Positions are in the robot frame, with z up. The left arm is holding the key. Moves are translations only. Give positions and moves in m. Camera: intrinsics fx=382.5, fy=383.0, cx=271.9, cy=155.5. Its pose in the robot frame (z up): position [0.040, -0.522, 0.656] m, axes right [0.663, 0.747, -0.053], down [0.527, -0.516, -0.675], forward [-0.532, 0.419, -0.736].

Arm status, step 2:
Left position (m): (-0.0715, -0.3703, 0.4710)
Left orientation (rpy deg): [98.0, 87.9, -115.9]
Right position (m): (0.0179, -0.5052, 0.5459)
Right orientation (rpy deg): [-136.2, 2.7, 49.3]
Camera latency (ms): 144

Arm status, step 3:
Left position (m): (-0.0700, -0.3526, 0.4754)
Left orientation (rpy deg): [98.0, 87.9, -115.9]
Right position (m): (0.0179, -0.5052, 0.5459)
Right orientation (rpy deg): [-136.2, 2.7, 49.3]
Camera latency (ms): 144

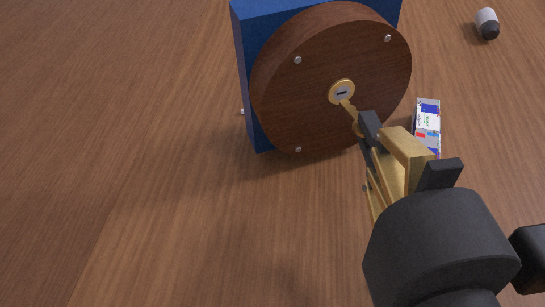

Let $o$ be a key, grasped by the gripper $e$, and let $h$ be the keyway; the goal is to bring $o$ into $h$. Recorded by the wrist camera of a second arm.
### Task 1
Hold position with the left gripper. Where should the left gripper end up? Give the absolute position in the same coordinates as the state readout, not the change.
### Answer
(-0.0700, -0.3526, 0.4754)
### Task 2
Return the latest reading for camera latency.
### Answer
144 ms
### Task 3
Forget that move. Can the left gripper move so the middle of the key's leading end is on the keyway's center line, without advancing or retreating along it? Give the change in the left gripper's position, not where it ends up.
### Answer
(0.0011, 0.0026, 0.0005)
